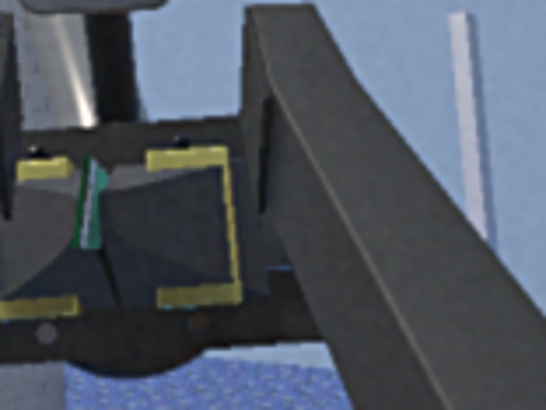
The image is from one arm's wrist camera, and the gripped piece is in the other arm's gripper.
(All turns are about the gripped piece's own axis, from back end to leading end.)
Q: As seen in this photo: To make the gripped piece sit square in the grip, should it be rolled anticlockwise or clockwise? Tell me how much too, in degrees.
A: Anticlockwise, 11.4 deg
